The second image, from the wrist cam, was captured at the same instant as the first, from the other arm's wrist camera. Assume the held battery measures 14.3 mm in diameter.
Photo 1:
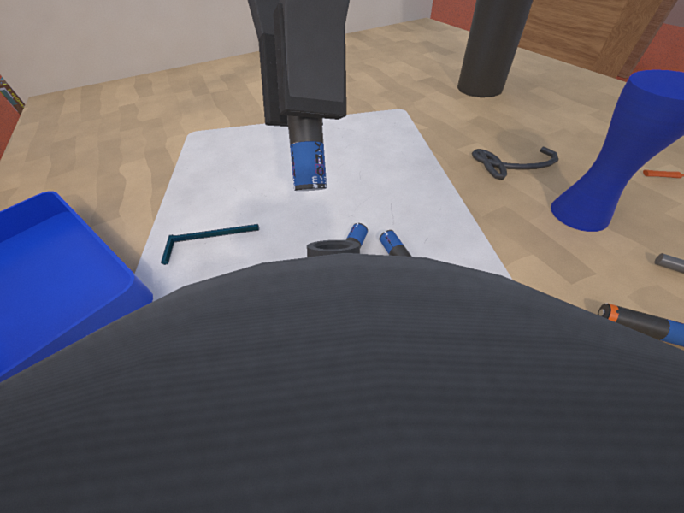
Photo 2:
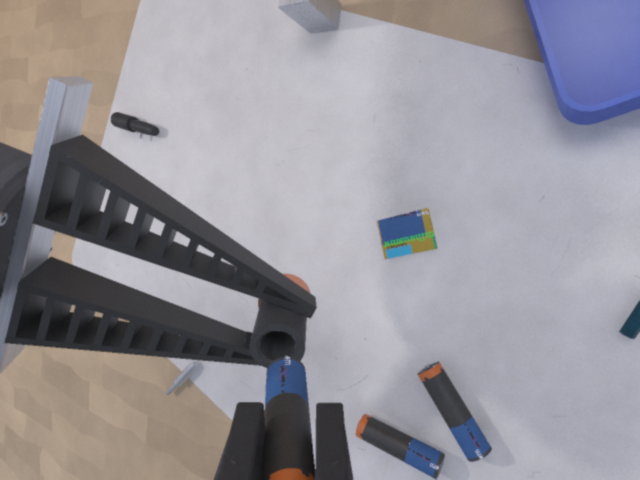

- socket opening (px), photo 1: [333, 244]
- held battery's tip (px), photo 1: [310, 189]
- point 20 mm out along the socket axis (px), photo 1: [331, 199]
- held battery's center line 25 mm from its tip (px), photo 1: [305, 128]
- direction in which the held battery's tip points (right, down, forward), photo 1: [0.07, 0.98, 0.16]
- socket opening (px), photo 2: [277, 347]
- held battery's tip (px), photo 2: [286, 372]
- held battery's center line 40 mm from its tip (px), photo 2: [288, 469]
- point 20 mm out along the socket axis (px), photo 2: [272, 380]
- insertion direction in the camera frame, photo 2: [0.00, -0.37, 0.93]
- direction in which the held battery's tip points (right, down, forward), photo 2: [-0.10, -0.36, 0.93]
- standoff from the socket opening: 24.2 mm
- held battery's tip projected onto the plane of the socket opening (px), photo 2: [290, 333]
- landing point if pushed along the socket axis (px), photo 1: [313, 244]

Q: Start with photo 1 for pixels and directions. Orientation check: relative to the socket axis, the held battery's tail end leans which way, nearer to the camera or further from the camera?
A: further

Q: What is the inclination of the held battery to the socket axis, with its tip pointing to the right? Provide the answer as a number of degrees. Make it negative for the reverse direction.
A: 2

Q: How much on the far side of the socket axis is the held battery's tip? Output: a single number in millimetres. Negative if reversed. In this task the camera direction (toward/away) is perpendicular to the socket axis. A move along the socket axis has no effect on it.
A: 2.2

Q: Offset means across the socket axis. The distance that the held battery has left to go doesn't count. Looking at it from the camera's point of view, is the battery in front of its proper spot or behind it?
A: behind

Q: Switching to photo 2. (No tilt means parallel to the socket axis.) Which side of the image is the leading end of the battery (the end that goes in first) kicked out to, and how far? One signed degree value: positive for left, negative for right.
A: 5°

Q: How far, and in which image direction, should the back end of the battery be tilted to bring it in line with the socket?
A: 5° to the left

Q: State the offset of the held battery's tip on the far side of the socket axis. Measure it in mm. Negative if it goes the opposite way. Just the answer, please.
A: -8.0
